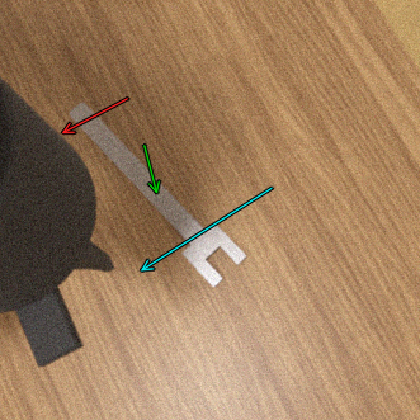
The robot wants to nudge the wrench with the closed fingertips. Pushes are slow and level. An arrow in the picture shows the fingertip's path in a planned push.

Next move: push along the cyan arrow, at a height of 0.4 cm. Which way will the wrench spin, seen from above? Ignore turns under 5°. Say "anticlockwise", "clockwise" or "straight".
clockwise
